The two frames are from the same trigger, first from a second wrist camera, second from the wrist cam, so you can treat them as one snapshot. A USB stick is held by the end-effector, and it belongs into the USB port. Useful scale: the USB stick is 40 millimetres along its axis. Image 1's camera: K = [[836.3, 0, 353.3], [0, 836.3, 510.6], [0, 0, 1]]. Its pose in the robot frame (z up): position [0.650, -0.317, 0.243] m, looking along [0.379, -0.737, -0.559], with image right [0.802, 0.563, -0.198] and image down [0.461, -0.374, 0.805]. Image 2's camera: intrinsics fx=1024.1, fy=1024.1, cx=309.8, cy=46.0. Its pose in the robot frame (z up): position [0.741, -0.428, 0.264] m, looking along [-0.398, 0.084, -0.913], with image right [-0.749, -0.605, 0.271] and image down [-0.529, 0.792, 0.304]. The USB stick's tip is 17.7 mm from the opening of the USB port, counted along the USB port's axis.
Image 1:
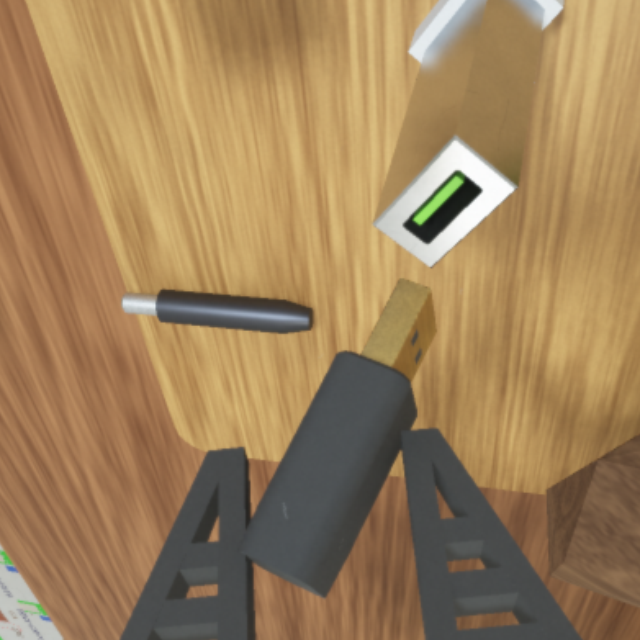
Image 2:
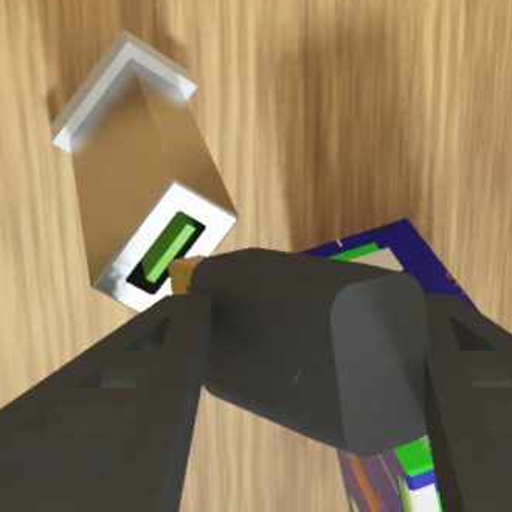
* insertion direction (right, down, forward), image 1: [0.20, -0.80, 0.56]
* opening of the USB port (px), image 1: (441, 208)
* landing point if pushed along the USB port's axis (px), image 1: (438, 223)
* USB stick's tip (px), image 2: (189, 307)
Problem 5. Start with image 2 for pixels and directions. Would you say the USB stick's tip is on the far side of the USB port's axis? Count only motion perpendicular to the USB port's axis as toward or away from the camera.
no
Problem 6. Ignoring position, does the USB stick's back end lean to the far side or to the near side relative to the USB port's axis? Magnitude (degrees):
18° to the near side
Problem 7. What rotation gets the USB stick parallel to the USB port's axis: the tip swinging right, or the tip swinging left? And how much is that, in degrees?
21° right
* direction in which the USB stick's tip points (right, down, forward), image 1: [0.44, -0.88, 0.16]
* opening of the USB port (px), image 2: (166, 253)
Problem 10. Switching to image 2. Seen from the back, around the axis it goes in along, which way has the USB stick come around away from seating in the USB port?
Counterclockwise
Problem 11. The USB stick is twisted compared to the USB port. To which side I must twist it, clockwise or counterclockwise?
Clockwise
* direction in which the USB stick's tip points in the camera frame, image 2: [-0.52, 0.09, 0.85]
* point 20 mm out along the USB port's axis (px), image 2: (190, 335)
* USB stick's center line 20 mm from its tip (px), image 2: (271, 330)
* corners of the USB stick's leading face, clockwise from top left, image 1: (399, 275), (432, 287), (437, 331), (408, 320)
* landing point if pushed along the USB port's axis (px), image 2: (168, 237)
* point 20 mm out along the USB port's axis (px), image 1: (420, 302)
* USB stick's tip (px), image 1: (419, 304)
